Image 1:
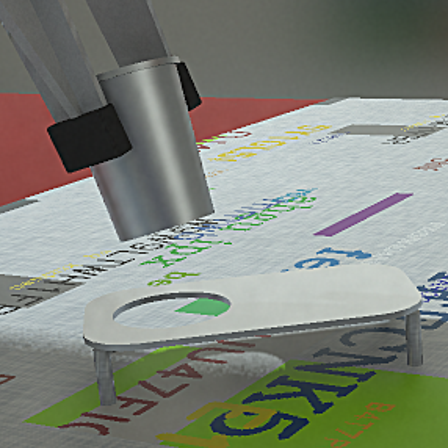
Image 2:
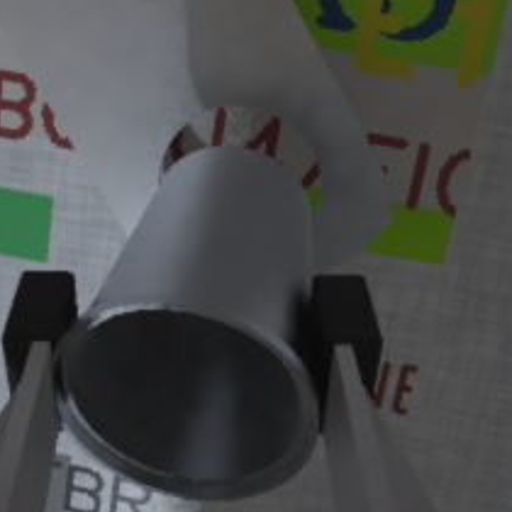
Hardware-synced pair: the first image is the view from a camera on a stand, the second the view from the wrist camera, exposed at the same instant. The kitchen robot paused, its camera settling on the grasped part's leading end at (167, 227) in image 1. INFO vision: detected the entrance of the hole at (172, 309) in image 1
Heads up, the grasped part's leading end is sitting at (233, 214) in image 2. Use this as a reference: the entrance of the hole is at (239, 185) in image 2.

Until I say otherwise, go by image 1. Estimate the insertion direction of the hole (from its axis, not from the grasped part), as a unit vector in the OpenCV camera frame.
[0.05, 0.95, 0.32]

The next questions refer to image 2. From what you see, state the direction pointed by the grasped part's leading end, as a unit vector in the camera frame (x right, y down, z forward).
[0.19, -0.49, 0.85]

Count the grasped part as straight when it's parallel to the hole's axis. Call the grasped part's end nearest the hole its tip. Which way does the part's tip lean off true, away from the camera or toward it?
Toward

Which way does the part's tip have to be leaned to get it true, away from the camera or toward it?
Away

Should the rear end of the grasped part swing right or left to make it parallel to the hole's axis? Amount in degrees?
Right, 0.1°

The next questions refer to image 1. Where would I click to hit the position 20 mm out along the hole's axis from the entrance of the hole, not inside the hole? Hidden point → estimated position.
(164, 250)

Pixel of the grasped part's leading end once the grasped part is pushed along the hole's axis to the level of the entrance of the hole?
(177, 310)

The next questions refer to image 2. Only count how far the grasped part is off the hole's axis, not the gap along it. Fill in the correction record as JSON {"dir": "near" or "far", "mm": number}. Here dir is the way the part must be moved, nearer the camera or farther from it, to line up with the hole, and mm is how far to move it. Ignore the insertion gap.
{"dir": "far", "mm": 3}

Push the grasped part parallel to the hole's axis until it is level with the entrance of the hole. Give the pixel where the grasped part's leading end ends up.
(243, 175)

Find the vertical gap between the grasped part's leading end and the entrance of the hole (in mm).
28 mm

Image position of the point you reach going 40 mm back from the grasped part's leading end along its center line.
(192, 362)

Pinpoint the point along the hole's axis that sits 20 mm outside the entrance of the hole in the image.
(231, 213)

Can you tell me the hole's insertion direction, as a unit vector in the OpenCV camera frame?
[0.12, -0.24, 0.96]

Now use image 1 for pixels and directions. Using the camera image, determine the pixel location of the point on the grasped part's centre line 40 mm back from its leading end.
(126, 104)

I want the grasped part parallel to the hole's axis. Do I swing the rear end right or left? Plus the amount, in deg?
Right, 11.7°

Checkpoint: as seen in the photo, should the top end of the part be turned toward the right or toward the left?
right
